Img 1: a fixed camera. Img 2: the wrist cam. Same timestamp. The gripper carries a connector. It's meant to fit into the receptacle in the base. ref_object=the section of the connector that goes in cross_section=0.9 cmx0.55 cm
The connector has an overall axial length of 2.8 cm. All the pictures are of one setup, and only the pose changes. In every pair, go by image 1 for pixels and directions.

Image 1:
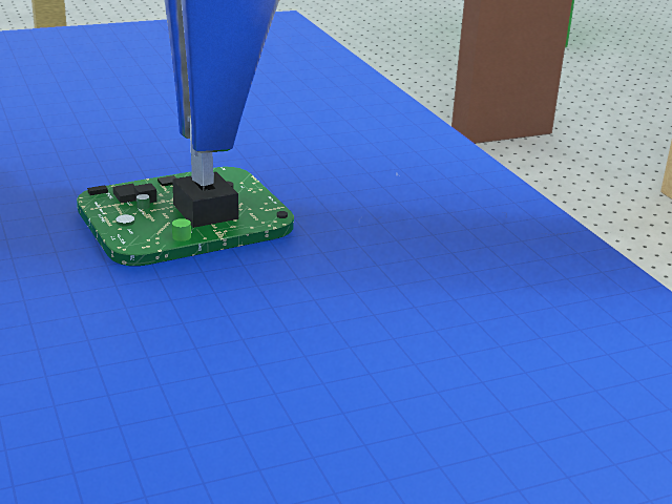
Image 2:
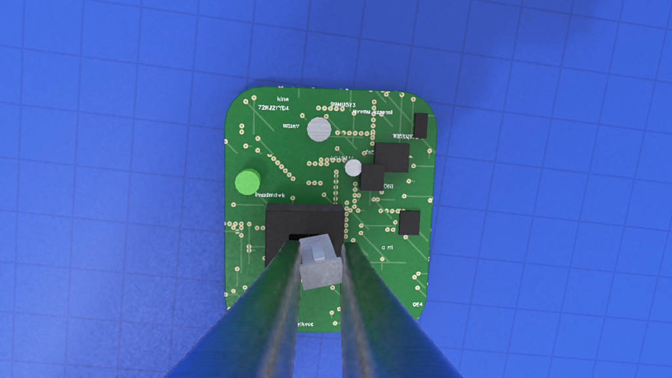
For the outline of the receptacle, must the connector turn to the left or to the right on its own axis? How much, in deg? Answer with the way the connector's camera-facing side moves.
Left, 11°

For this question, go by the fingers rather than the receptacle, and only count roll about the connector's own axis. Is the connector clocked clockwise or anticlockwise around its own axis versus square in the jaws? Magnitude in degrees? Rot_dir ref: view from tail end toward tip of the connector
Anticlockwise, 12°

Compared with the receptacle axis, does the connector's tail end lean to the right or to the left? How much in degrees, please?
Left, 1°

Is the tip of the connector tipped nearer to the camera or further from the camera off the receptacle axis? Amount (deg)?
Nearer, 1°
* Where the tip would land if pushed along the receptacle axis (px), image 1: (202, 182)

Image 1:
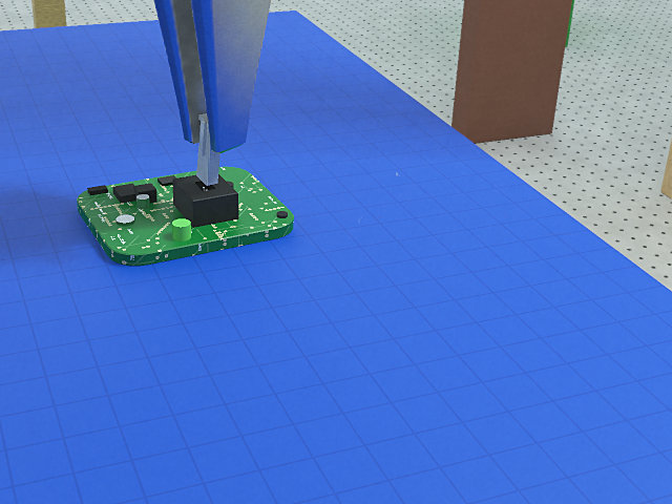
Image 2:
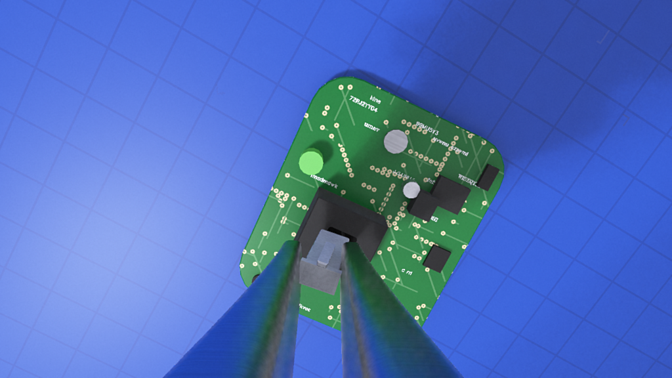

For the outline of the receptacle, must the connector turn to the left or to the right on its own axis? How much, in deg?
Left, 8°

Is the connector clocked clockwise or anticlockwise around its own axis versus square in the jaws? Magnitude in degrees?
Clockwise, 15°

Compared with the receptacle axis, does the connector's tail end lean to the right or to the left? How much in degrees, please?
Right, 5°

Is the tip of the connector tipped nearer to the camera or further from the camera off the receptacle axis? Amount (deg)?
Further, 7°
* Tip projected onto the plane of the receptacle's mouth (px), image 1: (207, 187)

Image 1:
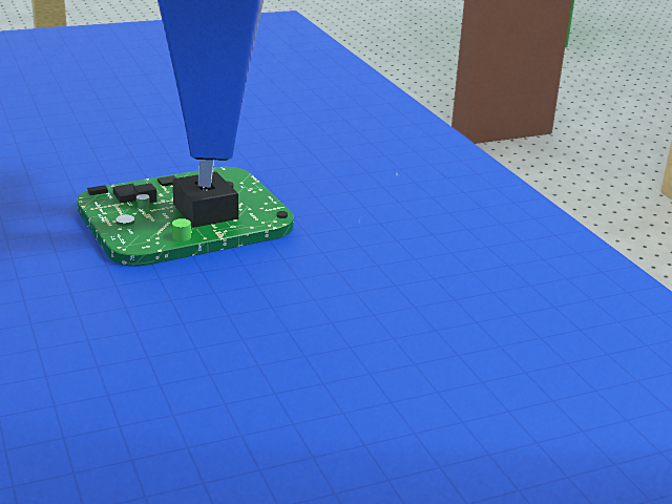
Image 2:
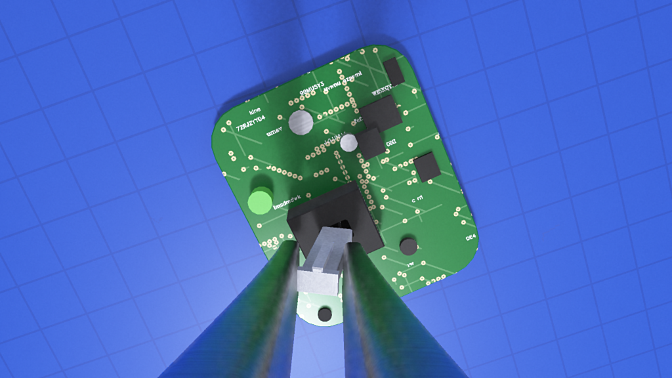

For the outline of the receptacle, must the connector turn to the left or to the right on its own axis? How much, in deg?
Right, 26°

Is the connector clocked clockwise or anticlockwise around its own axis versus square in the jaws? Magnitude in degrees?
Anticlockwise, 1°

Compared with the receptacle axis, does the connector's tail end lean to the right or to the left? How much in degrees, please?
Right, 5°

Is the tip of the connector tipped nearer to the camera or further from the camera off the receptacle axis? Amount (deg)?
Further, 13°
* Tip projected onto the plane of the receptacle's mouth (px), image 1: (205, 185)

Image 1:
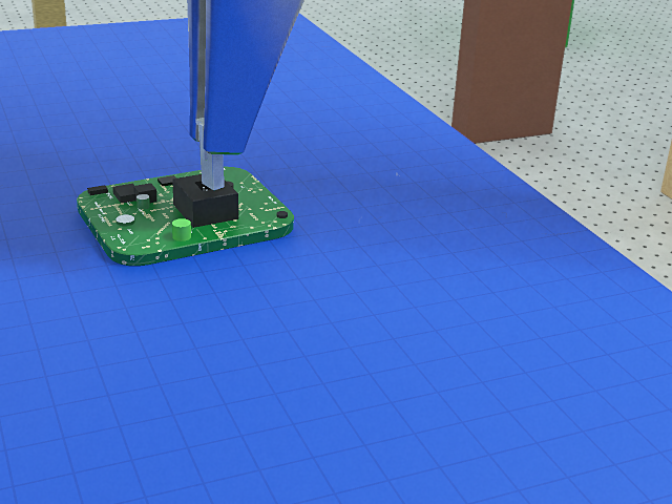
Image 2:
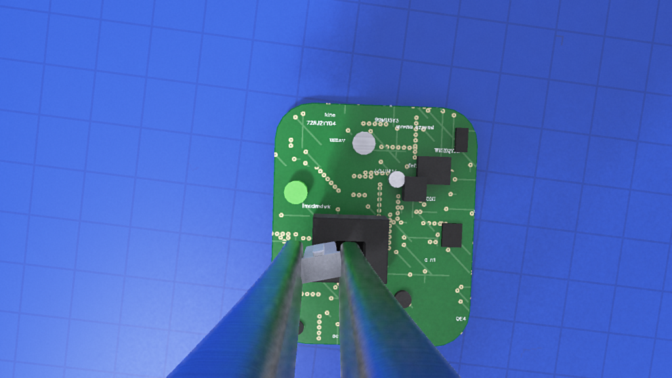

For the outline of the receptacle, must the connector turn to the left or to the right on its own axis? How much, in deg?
Left, 12°

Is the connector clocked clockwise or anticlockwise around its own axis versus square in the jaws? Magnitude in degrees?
Anticlockwise, 12°

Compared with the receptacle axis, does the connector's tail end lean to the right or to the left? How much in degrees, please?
Left, 2°

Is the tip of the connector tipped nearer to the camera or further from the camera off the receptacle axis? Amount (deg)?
Further, 1°
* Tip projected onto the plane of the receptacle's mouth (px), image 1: (213, 193)

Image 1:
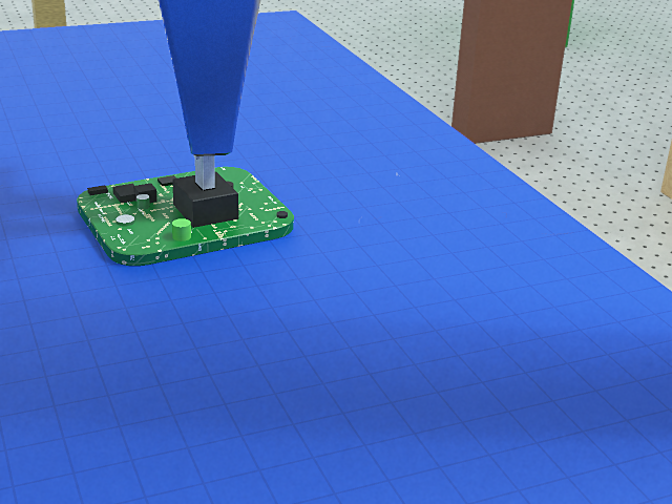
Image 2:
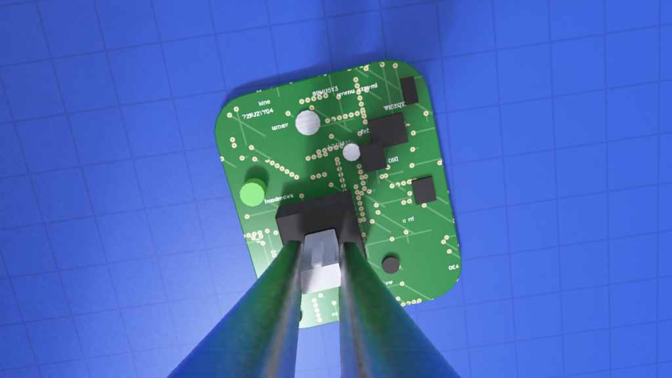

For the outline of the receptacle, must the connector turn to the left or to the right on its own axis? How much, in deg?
0°

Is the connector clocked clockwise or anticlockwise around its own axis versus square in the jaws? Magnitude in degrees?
Anticlockwise, 16°

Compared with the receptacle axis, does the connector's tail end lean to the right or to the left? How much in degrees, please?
0°

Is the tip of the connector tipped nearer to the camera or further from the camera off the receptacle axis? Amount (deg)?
0°
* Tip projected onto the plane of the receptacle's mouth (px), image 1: (205, 185)

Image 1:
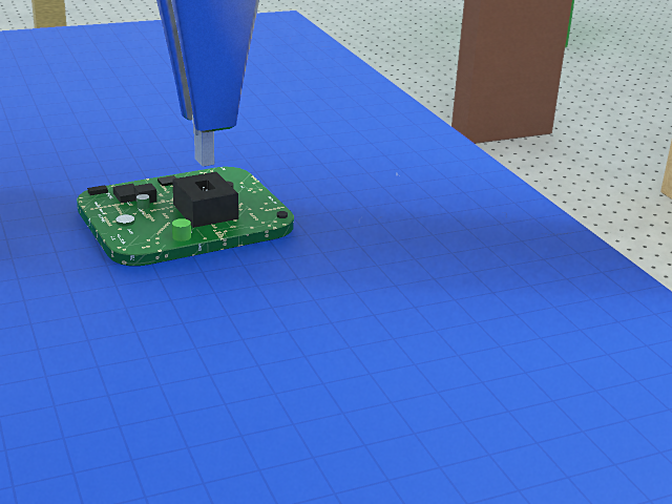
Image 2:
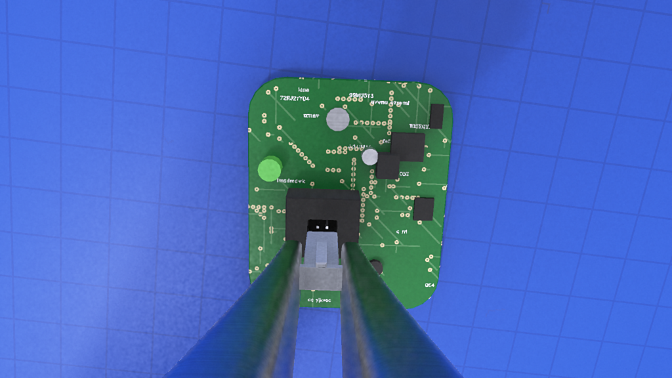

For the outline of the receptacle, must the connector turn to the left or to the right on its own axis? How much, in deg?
0°

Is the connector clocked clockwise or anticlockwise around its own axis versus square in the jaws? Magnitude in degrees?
0°

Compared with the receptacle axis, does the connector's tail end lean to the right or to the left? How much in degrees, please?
0°

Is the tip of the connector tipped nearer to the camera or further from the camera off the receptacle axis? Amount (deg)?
0°
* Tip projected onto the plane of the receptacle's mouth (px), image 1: (205, 185)
